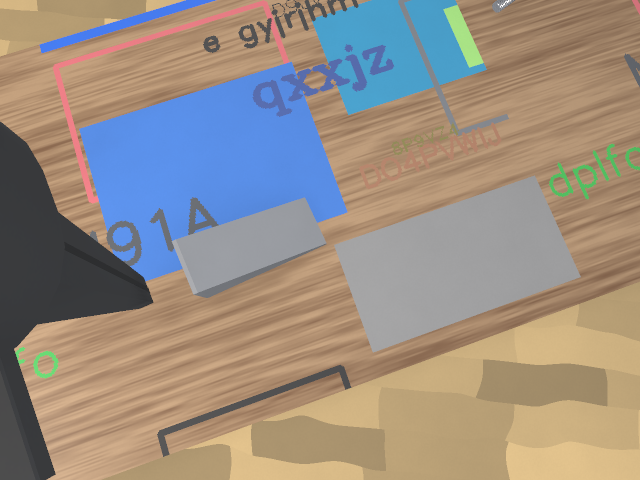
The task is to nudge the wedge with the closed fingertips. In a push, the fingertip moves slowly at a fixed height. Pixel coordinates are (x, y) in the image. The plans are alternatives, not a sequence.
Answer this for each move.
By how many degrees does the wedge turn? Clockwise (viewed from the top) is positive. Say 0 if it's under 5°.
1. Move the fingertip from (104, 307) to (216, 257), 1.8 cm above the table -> 0
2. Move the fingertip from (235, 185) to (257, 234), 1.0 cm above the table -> 24
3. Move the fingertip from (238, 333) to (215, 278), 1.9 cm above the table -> 13
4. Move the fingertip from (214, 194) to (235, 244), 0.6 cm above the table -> 0
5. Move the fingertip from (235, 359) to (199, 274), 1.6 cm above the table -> 21
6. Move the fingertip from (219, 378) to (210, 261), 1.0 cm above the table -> 27
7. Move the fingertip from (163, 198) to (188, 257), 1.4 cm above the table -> -18
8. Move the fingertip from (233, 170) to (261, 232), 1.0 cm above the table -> 25
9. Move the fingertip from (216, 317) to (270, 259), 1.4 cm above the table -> -8
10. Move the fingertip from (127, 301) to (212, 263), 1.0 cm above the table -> 0
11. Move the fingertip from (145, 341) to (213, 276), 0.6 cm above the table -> 0
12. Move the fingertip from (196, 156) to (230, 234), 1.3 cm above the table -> 0
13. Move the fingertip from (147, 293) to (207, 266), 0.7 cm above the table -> 0
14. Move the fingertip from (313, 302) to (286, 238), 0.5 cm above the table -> -24
